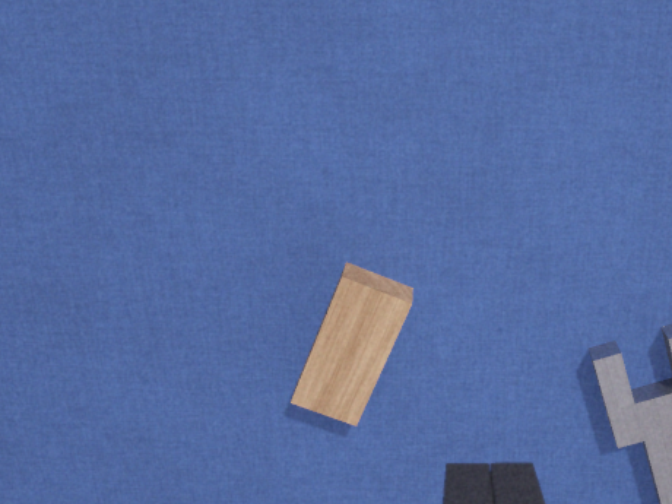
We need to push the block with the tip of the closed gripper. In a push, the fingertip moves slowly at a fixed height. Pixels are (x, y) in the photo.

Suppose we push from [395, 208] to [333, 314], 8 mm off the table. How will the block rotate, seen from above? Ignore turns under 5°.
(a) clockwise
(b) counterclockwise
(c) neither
b
